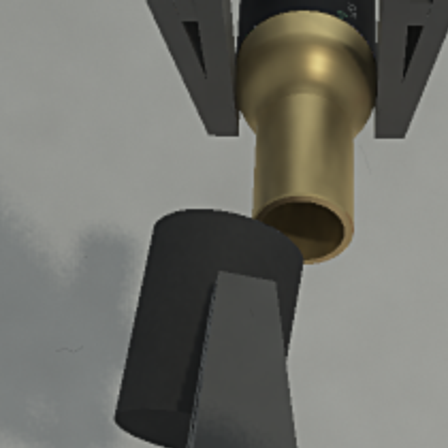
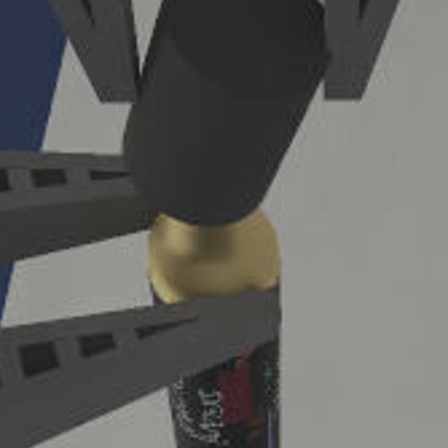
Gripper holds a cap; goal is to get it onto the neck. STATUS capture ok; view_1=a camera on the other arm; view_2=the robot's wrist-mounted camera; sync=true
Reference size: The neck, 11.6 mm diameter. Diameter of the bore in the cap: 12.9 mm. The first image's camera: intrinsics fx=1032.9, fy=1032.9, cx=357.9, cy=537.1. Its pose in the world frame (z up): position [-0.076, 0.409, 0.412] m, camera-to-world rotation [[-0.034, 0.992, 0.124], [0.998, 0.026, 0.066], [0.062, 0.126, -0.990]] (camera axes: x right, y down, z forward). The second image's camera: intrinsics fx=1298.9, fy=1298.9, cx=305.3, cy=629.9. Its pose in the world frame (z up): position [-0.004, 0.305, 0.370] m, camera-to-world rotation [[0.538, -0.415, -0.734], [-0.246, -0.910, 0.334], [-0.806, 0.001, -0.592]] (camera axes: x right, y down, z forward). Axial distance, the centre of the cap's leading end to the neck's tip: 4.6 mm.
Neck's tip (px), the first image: (302, 231)
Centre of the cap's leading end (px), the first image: (229, 246)
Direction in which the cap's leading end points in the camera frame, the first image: [0.15, -0.97, 0.18]
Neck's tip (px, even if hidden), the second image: (203, 129)
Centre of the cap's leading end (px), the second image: (196, 160)
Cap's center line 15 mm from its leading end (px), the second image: (231, 70)
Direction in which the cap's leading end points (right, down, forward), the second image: [-0.31, 0.26, 0.91]
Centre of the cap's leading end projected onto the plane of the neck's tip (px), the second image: (199, 188)
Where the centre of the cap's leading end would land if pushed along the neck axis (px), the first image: (231, 214)
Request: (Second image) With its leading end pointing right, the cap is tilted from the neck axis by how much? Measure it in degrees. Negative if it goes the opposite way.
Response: -16
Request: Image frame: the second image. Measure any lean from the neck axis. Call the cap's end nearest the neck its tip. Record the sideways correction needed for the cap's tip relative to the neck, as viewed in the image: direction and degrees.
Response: Right, 16°
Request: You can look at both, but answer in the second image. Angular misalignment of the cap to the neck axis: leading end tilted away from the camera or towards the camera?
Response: Away
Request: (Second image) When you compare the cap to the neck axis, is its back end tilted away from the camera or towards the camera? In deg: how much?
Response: 6° towards
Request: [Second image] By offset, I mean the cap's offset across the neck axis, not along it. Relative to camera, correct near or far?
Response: Far
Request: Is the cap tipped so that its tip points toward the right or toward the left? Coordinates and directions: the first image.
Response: Its tip points toward the right.
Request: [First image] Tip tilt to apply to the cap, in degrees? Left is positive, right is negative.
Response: +7°
